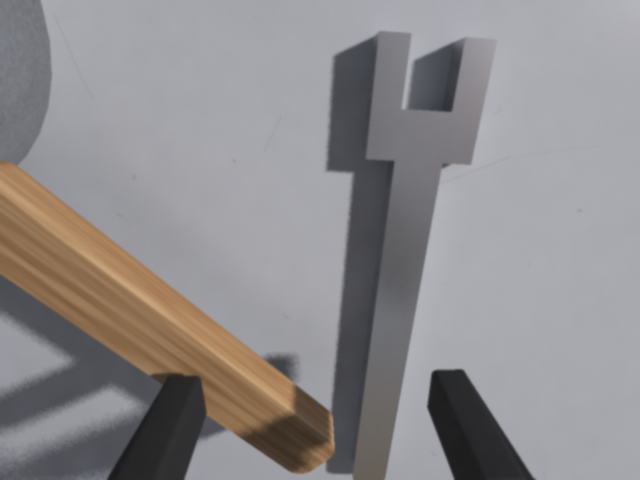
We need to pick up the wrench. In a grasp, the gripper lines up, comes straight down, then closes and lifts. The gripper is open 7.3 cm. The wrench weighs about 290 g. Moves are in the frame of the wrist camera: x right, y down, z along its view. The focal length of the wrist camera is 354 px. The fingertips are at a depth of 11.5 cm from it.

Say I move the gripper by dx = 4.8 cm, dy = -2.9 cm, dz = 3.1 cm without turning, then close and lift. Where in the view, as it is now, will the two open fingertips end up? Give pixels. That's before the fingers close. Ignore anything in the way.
(346, 292) and (521, 288)

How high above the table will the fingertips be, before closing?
0.4 cm

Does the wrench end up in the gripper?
Yes.

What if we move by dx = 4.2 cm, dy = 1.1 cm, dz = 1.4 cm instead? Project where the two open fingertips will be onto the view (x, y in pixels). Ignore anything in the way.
(331, 408) and (530, 403)

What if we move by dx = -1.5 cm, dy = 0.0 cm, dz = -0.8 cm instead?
(147, 406) and (388, 400)

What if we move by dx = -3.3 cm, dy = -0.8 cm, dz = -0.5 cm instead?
(92, 375) and (328, 369)

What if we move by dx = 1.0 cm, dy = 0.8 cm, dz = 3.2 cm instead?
(254, 380) and (429, 375)

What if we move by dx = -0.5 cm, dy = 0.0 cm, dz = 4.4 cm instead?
(224, 351) and (386, 347)

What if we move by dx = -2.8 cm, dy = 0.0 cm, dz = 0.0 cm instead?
(117, 395) and (342, 389)

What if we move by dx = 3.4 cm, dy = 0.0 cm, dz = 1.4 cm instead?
(311, 378) and (510, 373)

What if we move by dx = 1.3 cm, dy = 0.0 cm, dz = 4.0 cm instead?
(263, 355) and (429, 351)
